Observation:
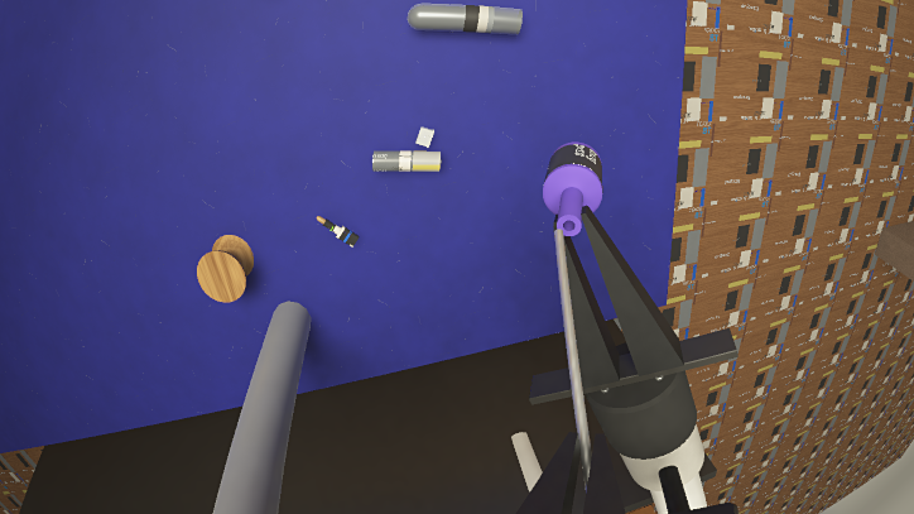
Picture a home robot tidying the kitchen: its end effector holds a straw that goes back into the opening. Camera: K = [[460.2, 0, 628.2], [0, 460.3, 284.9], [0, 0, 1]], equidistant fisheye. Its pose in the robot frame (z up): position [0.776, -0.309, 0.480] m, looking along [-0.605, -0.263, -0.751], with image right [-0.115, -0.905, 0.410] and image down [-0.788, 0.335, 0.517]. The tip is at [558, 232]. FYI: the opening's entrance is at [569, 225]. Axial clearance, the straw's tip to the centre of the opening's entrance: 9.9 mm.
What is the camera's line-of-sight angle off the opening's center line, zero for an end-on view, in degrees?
30°
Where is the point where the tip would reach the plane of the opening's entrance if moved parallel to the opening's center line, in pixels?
[560, 221]
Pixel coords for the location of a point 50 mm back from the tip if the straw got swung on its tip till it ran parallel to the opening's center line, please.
[549, 301]
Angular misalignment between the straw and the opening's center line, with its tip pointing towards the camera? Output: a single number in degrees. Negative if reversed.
16
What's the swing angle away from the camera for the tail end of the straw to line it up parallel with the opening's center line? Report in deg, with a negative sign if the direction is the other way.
-16
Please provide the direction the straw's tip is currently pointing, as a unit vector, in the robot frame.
[0.31, -0.26, -0.91]
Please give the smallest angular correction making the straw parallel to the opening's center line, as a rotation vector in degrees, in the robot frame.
[-5, 17, -7]
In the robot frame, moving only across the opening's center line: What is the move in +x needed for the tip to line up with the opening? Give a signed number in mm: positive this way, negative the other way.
-3
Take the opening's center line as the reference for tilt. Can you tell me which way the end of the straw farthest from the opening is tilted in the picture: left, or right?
Right
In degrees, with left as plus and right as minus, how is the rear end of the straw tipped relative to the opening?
-10°
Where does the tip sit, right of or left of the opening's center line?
left
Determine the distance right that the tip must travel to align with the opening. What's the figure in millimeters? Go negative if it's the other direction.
4
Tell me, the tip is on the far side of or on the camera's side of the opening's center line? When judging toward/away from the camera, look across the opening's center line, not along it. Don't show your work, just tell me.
camera's side
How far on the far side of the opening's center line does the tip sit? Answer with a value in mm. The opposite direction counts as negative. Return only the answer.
-2
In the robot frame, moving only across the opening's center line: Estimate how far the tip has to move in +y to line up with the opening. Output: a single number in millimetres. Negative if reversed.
-4
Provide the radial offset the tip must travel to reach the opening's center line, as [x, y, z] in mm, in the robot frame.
[-3.1, -3.5, 1.3]
